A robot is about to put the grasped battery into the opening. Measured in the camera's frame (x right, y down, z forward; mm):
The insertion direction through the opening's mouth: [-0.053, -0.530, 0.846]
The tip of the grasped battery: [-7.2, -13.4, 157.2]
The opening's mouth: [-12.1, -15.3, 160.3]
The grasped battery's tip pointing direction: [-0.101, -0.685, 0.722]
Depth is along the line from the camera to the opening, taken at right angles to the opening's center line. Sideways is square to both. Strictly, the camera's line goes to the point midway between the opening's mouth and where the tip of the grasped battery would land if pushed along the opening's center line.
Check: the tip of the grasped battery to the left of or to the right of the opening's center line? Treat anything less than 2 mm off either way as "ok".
right

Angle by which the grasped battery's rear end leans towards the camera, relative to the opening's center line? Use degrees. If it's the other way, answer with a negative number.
-11

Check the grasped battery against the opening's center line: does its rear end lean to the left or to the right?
right
